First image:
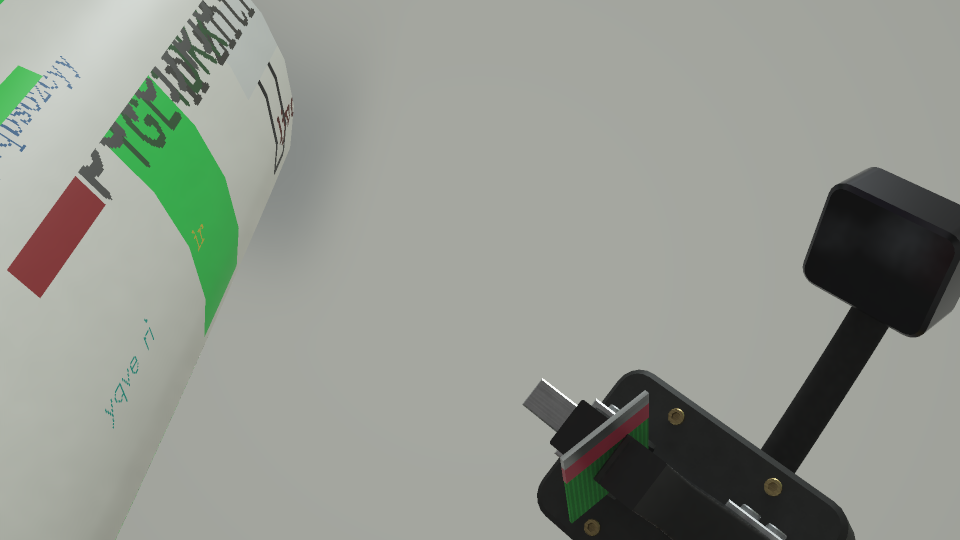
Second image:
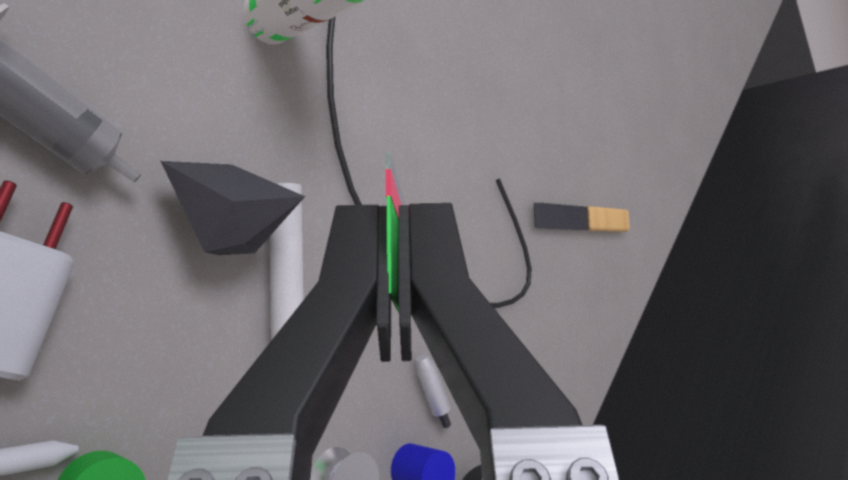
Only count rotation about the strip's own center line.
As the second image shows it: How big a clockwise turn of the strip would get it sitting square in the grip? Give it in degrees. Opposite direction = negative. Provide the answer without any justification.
+6
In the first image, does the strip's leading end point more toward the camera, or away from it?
Toward
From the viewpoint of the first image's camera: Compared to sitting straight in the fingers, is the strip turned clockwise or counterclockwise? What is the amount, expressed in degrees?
Clockwise, 6°
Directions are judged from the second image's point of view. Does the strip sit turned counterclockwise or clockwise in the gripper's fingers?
Counterclockwise
